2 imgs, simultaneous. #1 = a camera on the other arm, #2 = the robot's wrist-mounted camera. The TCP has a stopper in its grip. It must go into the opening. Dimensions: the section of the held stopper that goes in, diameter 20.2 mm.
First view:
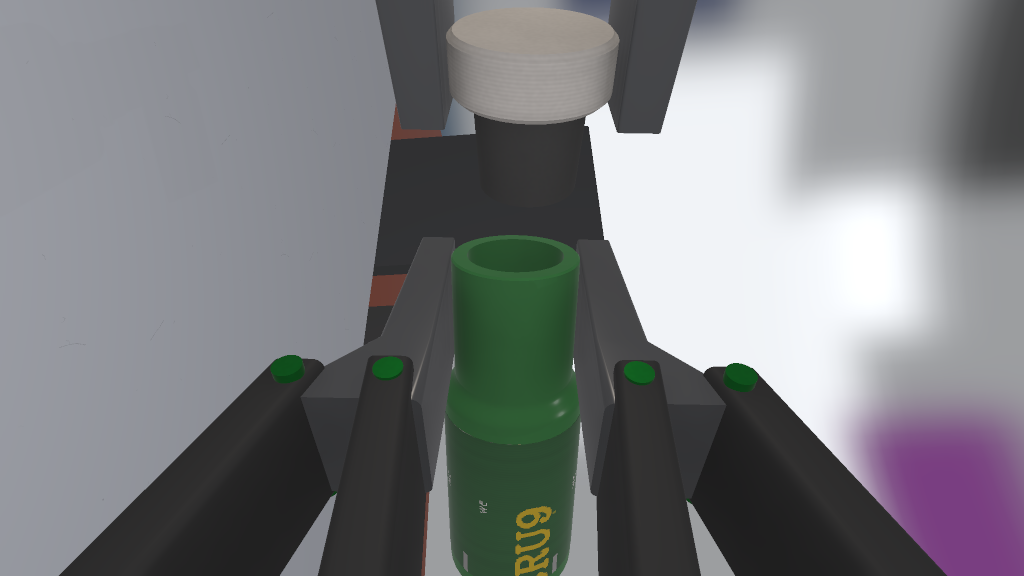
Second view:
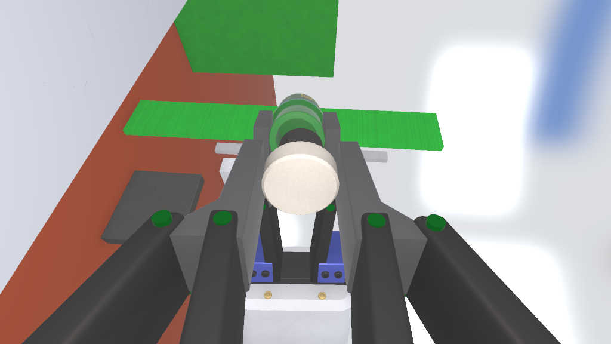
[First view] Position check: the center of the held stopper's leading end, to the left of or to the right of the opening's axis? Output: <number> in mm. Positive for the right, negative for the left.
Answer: 2.1

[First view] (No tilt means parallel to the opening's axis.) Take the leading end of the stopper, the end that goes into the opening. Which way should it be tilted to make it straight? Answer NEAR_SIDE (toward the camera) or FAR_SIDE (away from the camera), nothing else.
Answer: NEAR_SIDE
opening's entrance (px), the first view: [515, 254]
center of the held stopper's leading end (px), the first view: [527, 181]
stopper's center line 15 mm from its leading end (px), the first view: [529, 107]
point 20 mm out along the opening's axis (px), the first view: [517, 158]
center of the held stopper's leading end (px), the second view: [301, 147]
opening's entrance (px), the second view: [296, 139]
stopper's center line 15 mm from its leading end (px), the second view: [300, 167]
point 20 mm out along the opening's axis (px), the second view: [296, 149]
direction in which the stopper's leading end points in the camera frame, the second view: [0.00, -0.59, 0.81]
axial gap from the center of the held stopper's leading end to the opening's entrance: 15.5 mm
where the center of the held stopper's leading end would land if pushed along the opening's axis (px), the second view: [301, 139]
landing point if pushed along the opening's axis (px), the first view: [525, 254]
